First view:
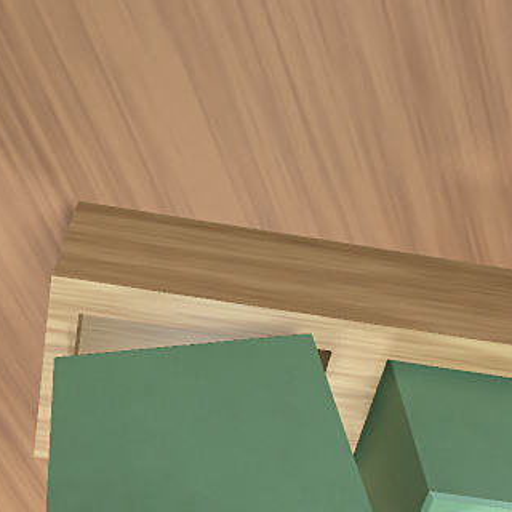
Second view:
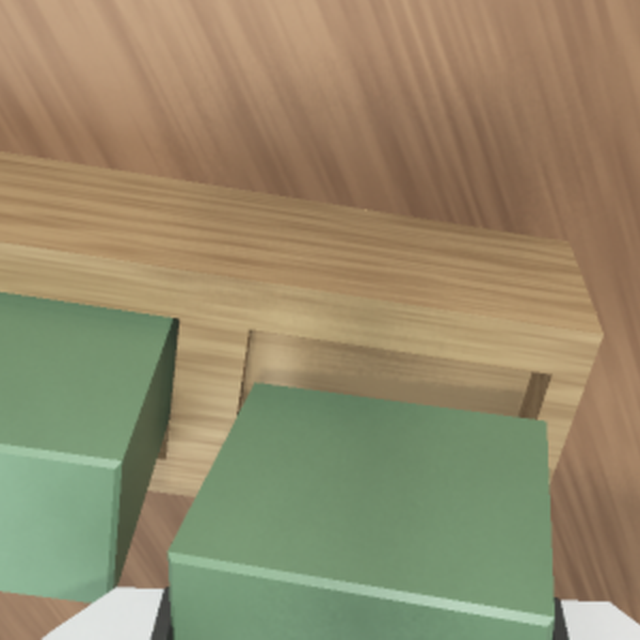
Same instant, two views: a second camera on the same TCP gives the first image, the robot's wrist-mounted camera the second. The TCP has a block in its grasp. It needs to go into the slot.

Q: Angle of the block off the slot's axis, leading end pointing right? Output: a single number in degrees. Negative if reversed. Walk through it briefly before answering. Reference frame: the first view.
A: Leading end at [184, 392]
20 mm back along its center line: [199, 500]
If it were straight, that would be at [178, 491]
The difference has a component of 21.6 px right
At about 6.53 px/mm, that's 21.6 / 6.53 = 3.3 mm
Its rear end leans asin(3.3 / 20) = 9° that way, so its leading end points left
Final answer: -9
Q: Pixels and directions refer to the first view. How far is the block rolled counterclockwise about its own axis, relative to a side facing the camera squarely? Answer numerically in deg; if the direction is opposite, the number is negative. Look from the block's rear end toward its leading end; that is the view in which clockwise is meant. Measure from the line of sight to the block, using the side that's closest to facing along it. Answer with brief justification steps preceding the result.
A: Across its leading end, its midline runs from [64, 404] to [299, 380]
Square to the camera, that would run from [66, 412] to [300, 373]
So it's rolled about 5° clockwise
Final answer: -5
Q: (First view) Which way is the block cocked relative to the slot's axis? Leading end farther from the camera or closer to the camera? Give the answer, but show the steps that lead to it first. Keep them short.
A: Leading end at [184, 392]
20 mm back along its center line: [199, 500]
If it were straight, that would be at [178, 491]
The difference has a component of 10.4 px farther from the camera
At about 4.54 px/mm, that's 10.4 / 4.54 = 2.3 mm
Its rear end leans asin(2.3 / 20) = 7° that way, so its leading end points closer to the camera
Final answer: closer
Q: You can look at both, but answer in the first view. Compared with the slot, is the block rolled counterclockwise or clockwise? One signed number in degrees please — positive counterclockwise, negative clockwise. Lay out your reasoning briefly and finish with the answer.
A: Across its leading end, its midline runs from [64, 404] to [299, 380]
Matched to the slot, that would run from [64, 392] to [297, 392]
So it's rolled about 9° counterclockwise
Final answer: +9
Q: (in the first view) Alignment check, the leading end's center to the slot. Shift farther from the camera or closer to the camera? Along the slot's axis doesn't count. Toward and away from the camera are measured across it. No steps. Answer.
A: farther
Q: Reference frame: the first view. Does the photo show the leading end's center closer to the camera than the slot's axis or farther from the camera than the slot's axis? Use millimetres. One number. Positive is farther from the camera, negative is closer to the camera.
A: -4.5
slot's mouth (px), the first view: [194, 391]
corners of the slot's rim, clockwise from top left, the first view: [78, 313], [332, 351], [297, 461], [65, 428]
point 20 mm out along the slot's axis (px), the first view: [189, 484]
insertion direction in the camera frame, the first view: [0.02, -0.42, 0.91]
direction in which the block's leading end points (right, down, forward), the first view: [-0.14, -0.52, 0.84]
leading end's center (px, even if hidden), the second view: [394, 470]
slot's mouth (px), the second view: [385, 423]
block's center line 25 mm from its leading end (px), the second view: [365, 605]
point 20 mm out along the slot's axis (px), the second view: [385, 532]
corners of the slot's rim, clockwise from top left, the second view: [249, 329], [552, 374], [507, 508], [229, 469]
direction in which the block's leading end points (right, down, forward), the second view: [0.18, -0.30, 0.94]
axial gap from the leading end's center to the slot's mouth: 5.0 mm
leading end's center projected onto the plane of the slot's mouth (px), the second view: [393, 446]
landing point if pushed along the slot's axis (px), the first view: [186, 372]
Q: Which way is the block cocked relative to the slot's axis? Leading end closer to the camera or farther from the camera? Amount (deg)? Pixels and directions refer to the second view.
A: farther, 7°
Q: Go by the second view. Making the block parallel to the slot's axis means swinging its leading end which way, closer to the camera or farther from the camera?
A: closer
